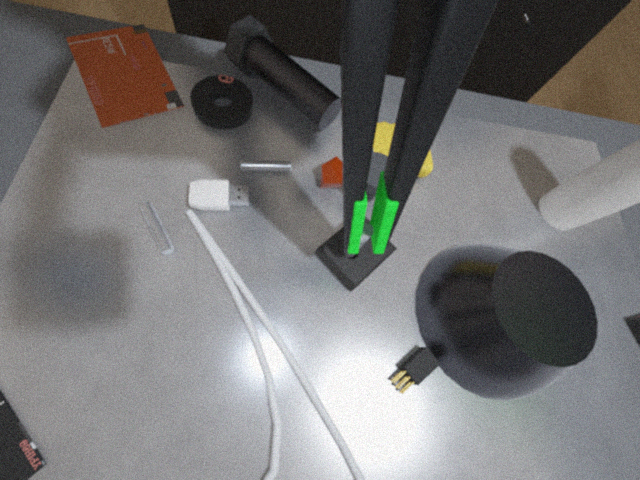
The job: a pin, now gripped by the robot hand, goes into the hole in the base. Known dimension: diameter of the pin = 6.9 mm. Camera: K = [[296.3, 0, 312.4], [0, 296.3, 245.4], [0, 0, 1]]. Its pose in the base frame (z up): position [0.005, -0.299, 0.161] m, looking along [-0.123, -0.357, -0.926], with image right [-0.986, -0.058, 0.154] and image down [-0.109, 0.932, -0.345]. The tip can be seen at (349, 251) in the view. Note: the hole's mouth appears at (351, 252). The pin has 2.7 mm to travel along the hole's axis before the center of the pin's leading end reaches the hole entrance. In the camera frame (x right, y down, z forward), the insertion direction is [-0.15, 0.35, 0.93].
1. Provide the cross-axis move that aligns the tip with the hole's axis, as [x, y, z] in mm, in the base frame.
[-2.0, -0.7, 0.0]

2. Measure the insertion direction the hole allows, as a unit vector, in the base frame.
[0.00, 0.00, -1.00]

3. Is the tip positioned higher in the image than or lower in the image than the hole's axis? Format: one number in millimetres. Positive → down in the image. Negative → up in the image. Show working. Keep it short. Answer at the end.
Tip at (349, 251), hole at (351, 252)
Gap along the axis ≈ 2.7 mm
Pushed straight in, it lands at (348, 253)
Its miss has a component of 0.9 px down in the image
Scale that way ≈ 1.58 px/mm
Offset = 0.9 / 1.58 = 0.6 mm
Final answer: 0.6

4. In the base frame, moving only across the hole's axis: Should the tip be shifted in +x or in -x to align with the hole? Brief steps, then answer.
Move right ≈ 2.1 mm, along [-1.00, -0.06, 0.00]
Move down in the image ≈ -0.6 mm, along [-0.06, 1.00, 0.00]
x: 2.1 × -1.0 + -0.6 × -0.06 = -2.1 mm
Final answer: -x
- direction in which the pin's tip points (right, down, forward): [-0.15, 0.35, 0.93]
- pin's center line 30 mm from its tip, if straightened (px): (365, 231)
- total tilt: 0°
